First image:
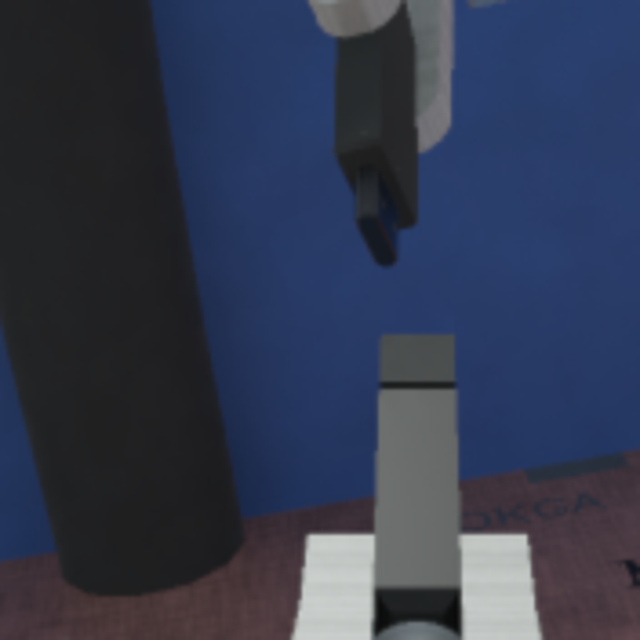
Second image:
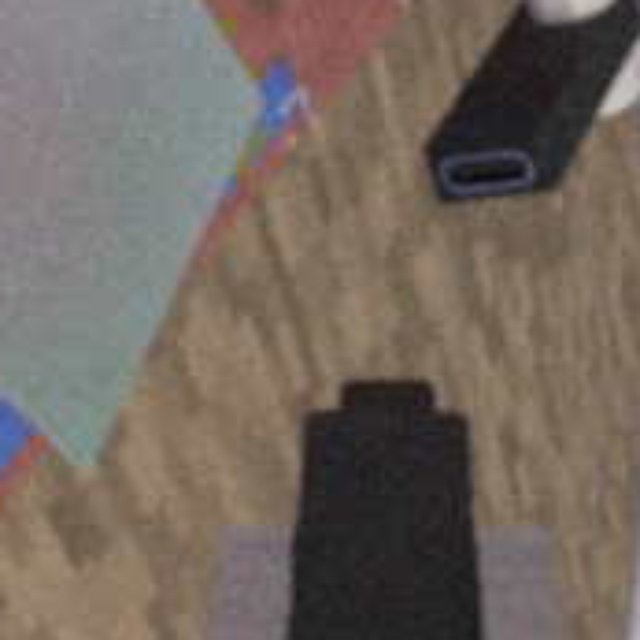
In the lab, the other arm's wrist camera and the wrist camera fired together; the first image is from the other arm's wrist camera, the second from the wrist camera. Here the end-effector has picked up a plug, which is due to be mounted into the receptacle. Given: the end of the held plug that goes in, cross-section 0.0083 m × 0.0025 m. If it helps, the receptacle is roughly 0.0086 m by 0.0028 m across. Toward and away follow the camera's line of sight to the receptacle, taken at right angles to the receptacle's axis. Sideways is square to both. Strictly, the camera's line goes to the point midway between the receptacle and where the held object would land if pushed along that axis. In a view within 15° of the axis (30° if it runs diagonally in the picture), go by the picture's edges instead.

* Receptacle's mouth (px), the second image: (487, 171)
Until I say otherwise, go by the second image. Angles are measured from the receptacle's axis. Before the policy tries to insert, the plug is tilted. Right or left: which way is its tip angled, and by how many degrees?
Left, 15 degrees
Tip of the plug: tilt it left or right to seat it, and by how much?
Right by 15°
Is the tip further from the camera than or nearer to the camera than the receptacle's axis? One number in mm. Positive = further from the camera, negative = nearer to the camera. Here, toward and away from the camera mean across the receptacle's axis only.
3.4
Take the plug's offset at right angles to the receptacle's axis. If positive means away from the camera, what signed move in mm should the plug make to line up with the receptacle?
-3.4 mm
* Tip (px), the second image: (387, 390)
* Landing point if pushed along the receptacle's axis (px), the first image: (370, 398)
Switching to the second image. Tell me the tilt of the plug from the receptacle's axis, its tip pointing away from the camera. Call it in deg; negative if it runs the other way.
14
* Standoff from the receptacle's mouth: 30.3 mm
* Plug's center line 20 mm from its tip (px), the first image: (377, 103)
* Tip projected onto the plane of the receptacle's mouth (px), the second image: (493, 210)
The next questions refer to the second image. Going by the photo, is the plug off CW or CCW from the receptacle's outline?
It's off 18° CW.
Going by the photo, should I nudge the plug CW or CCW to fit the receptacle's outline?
Nudge it 18° CCW.
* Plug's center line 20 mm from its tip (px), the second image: (385, 529)
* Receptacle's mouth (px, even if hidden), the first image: (417, 393)
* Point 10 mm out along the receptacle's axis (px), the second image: (454, 225)
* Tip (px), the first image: (376, 241)
